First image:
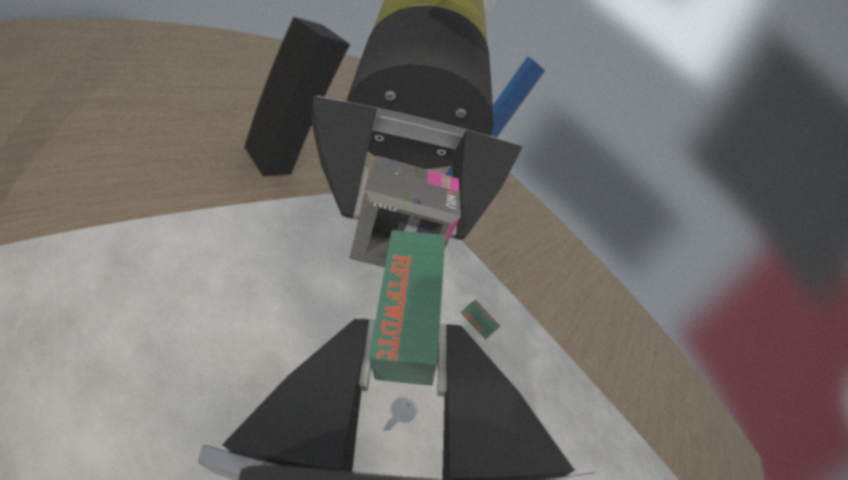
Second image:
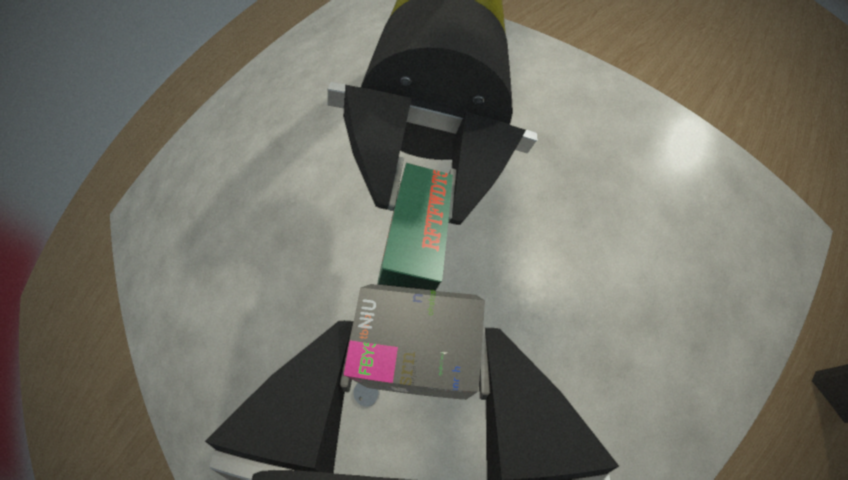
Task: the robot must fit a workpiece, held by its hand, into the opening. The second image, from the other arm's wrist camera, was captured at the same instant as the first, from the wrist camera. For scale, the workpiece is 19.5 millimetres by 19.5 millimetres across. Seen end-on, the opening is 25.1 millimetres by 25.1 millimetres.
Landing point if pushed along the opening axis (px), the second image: (404, 301)
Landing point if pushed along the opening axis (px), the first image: (418, 241)
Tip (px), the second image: (406, 288)
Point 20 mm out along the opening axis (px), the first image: (397, 277)
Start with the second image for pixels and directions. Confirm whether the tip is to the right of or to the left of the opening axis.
Left
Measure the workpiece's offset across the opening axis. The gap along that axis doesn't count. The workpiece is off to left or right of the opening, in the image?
Left
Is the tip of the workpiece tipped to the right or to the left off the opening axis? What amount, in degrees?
Left, 1°
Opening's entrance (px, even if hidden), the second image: (422, 304)
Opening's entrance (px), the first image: (402, 239)
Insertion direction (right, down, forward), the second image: [-0.12, 0.87, -0.48]
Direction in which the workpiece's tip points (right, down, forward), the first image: [0.08, -0.75, 0.66]
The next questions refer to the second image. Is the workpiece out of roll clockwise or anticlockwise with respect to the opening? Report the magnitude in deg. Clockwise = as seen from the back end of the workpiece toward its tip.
Anticlockwise, 14°
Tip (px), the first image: (418, 249)
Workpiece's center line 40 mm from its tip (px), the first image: (406, 345)
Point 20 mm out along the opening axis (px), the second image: (429, 251)
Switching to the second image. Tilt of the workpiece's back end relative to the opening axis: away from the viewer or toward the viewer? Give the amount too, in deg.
Away, 7°
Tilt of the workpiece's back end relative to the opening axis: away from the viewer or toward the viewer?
Away
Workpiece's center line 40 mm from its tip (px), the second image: (421, 201)
